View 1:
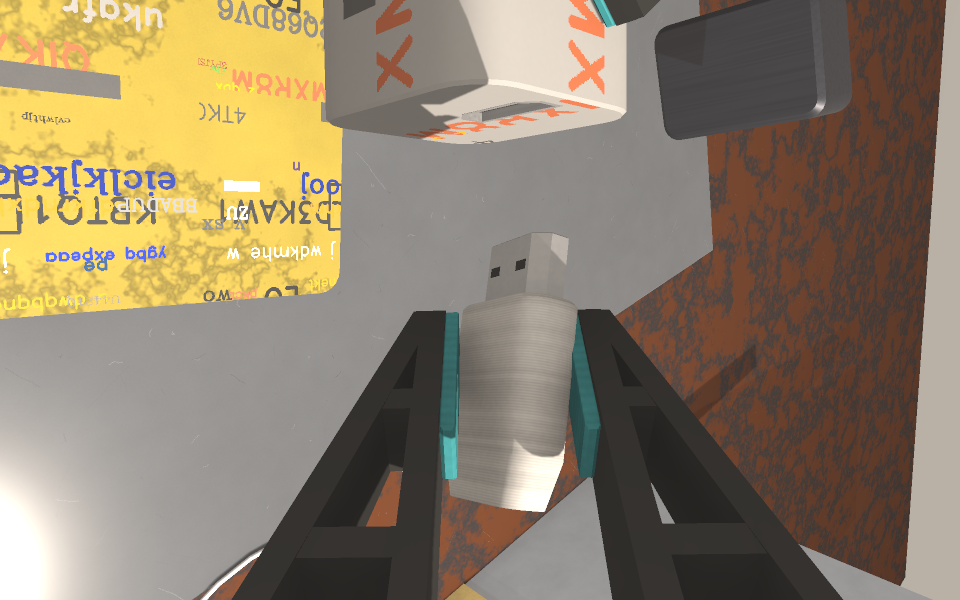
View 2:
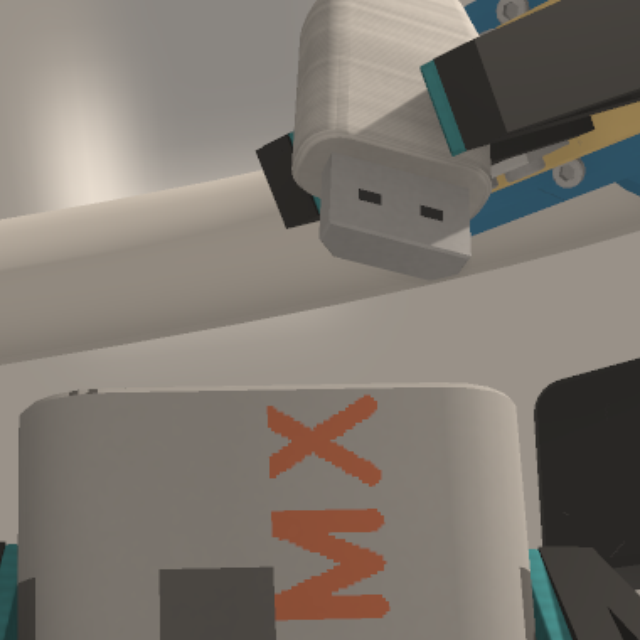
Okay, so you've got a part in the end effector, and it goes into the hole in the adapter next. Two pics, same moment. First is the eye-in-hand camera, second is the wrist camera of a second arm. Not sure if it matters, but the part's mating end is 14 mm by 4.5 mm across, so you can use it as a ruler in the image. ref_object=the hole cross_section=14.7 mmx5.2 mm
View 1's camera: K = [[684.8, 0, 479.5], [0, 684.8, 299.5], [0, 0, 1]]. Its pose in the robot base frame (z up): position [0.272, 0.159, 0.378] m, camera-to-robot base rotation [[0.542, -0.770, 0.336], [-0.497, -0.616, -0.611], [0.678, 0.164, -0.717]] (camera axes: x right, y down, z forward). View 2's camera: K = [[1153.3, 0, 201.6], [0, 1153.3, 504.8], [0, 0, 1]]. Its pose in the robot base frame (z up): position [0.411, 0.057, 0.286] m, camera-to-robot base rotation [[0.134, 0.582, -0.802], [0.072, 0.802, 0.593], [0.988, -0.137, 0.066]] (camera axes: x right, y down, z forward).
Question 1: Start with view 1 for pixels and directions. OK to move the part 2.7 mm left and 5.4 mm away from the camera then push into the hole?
Not yet. Tilt the part's rear end 7° right and 17° away from the camera, pivoting on its tip. Twist it 13° clockwise, as seen from its rear end. Then make that move, and guide it straight in.
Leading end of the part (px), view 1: [524, 243]
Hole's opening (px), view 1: [504, 111]
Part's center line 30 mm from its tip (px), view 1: [499, 464]
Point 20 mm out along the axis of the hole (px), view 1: [505, 250]
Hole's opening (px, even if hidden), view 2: [344, 448]
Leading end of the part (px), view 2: [391, 255]
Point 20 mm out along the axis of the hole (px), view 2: [332, 237]
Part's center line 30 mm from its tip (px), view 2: [392, 39]
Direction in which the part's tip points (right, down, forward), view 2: [-0.08, 0.87, -0.49]
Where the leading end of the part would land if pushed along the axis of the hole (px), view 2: [404, 453]
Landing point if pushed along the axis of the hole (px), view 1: [523, 103]
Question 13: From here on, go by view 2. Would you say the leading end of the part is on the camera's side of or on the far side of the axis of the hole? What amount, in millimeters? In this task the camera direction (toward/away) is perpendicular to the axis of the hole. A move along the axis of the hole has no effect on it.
Far side, 3.0 mm
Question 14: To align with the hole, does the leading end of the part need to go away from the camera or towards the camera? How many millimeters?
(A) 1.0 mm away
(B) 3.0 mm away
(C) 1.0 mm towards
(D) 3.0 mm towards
D
